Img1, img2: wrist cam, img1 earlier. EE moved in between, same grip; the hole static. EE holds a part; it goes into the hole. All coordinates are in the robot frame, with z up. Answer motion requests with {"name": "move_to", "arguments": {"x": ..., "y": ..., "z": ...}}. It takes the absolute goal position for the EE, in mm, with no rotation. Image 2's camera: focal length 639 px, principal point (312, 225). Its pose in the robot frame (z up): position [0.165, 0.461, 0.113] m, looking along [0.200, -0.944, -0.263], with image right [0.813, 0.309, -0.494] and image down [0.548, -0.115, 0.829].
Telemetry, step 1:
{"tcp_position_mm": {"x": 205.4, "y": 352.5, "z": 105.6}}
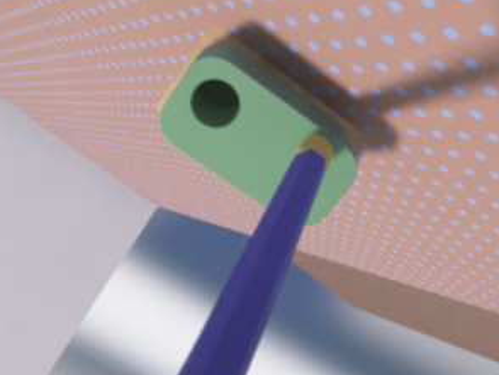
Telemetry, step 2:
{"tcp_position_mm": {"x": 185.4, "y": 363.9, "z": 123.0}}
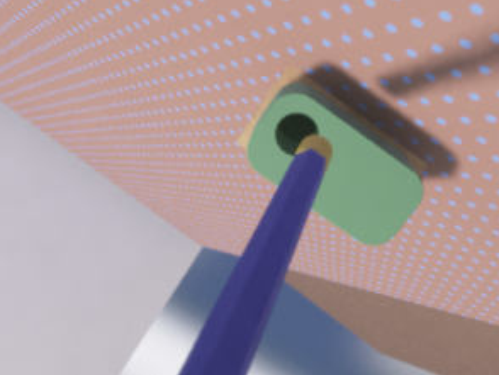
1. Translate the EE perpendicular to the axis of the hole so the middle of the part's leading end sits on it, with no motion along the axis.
{"name": "move_to", "arguments": {"x": 179.3, "y": 362.5, "z": 125.4}}
